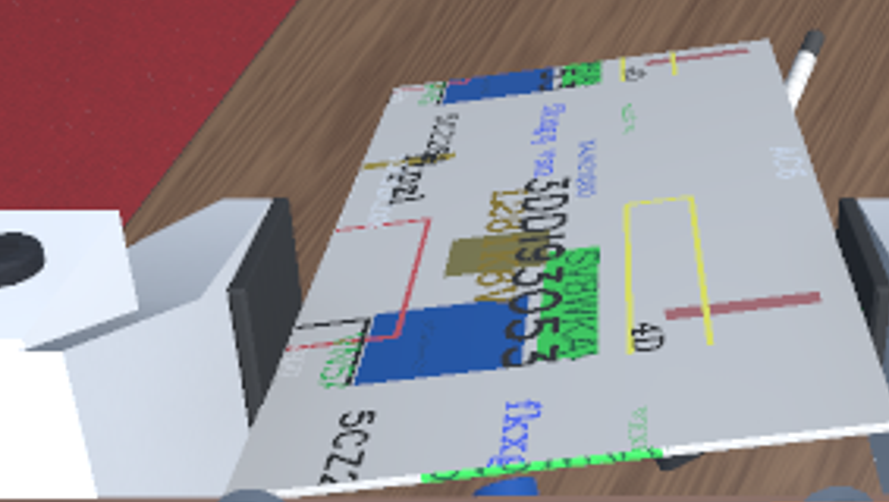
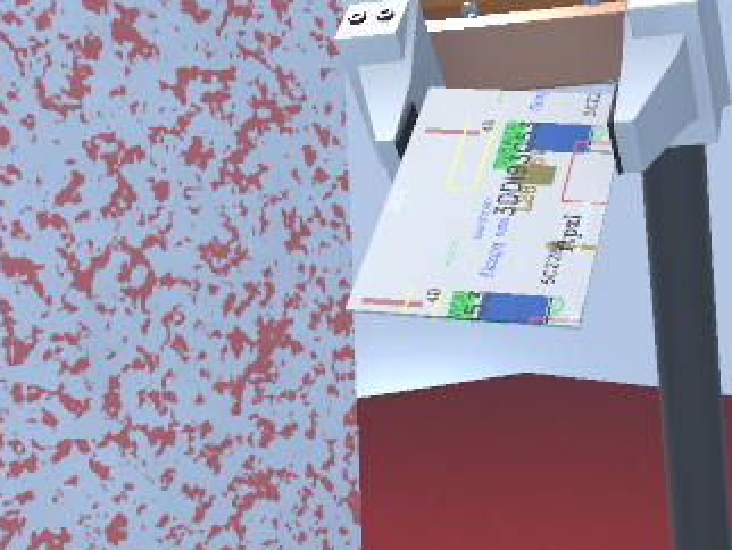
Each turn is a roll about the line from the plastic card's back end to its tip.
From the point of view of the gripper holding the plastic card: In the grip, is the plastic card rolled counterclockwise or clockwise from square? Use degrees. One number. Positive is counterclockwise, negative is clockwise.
8
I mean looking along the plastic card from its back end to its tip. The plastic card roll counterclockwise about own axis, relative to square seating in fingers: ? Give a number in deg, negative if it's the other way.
8
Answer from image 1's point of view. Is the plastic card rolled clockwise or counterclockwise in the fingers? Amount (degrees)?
Counterclockwise, 8°
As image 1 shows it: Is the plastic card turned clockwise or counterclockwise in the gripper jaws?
Counterclockwise
